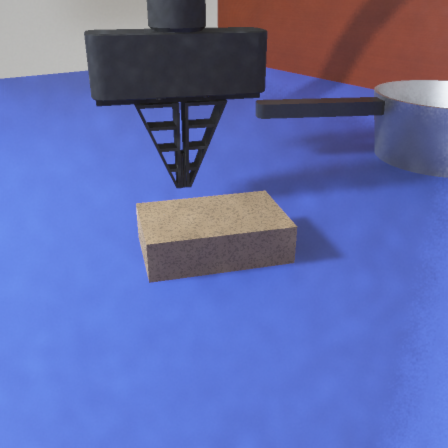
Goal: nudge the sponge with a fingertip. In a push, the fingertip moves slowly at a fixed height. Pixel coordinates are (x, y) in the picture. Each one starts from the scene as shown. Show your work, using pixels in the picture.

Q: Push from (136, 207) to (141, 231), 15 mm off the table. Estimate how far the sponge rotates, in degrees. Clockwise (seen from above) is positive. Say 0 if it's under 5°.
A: Center of mass: (212, 232)
Looking along the push, its line passes 49 mm right of the center of mass.
Pushing on the right turns it counterclockwise.
Answer: -19

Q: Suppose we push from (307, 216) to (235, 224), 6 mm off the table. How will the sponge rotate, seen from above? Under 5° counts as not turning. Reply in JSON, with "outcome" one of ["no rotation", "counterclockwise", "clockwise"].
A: Center of mass: (212, 232)
Looking along the push, its line passes 24 mm right of the center of mass.
Pushing on the right turns it counterclockwise.
Answer: {"outcome": "counterclockwise"}

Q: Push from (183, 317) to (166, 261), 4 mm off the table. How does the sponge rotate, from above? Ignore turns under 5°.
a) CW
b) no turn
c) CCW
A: Center of mass: (212, 232)
Looking along the push, its line passes 35 mm left of the center of mass.
Pushing on the left turns it clockwise.
Answer: a

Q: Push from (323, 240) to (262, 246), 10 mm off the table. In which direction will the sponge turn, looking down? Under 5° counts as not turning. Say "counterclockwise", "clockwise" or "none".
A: Center of mass: (212, 232)
Looking along the push, its line passes 20 mm left of the center of mass.
Pushing on the left turns it clockwise.
Answer: clockwise

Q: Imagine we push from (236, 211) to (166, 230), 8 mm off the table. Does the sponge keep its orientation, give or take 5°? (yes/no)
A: Center of mass: (212, 232)
Looking along the push, its line passes 30 mm right of the center of mass.
Pushing on the right turns it counterclockwise.
Answer: no
